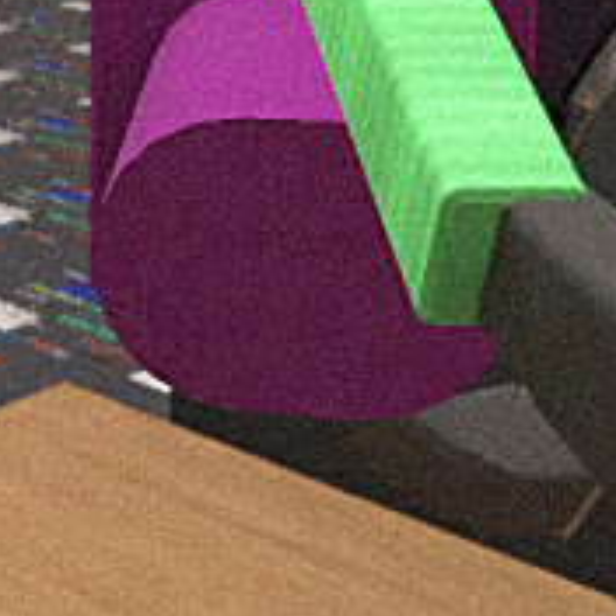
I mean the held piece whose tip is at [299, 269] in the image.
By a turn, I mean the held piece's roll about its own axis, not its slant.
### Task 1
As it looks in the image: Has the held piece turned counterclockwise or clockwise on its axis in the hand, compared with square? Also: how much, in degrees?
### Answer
Counterclockwise, 30 deg

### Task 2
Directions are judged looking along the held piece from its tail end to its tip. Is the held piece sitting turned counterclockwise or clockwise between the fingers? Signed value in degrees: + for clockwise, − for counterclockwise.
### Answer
+30

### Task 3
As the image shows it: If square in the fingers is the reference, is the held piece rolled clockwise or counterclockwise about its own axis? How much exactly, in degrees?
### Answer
Counterclockwise, 30 deg
